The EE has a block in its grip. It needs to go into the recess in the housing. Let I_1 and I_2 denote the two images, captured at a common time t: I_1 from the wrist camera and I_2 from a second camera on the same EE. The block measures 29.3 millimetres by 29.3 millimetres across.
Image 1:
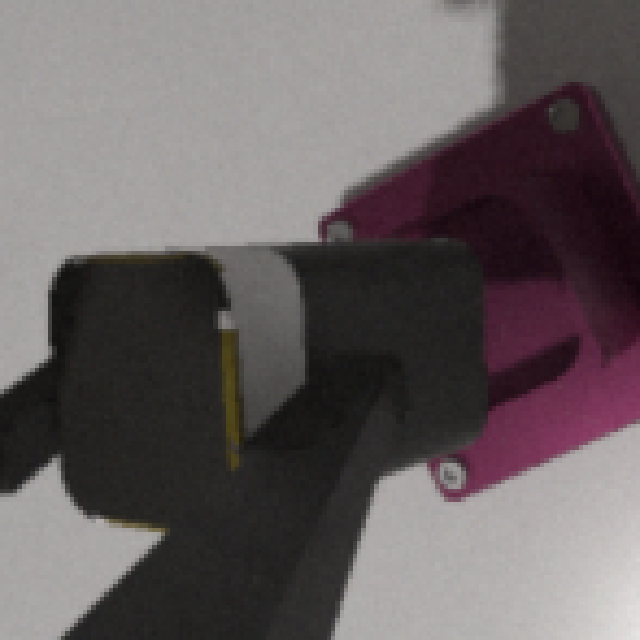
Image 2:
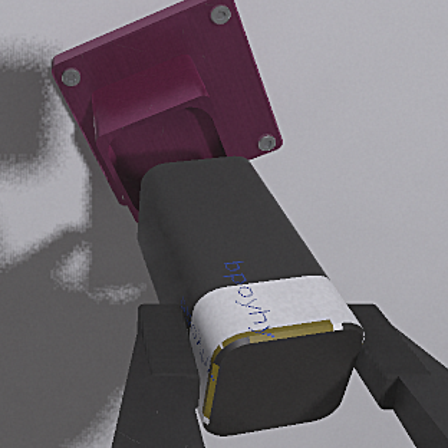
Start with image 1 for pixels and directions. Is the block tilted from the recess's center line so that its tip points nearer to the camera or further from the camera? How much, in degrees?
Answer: Nearer, 7°
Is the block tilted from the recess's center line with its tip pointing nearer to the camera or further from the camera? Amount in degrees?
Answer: Nearer, 7°
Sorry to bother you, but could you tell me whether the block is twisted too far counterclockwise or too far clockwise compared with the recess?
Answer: Clockwise
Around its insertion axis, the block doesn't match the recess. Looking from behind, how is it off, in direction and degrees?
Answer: Clockwise by 24°
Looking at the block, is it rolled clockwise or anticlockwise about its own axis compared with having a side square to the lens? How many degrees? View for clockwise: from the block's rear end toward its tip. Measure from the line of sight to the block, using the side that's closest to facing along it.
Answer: Clockwise, 10°
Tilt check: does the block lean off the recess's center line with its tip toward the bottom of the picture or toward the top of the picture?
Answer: Down
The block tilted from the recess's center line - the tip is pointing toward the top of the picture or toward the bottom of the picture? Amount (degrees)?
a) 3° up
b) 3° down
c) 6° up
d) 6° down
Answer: d
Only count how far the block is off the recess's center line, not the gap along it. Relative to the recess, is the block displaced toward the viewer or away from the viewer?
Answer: Away from the viewer
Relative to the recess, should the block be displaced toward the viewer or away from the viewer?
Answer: Toward the viewer
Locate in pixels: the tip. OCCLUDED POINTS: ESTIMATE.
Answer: (400, 342)
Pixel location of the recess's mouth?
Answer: (469, 311)
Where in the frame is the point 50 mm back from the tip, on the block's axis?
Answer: (152, 391)
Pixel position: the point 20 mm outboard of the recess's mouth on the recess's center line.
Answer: (417, 332)
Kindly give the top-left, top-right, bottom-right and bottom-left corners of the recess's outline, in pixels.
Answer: (352, 264), (510, 179), (595, 361), (433, 437)
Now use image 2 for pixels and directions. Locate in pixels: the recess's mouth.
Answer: (171, 163)
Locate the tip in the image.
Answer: (192, 203)
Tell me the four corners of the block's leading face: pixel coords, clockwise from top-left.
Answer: (144, 165), (251, 154), (236, 237), (138, 249)
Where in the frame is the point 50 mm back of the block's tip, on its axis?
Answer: (276, 370)
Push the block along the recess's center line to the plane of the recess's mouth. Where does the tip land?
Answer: (179, 159)
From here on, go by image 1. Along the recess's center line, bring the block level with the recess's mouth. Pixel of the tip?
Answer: (456, 320)
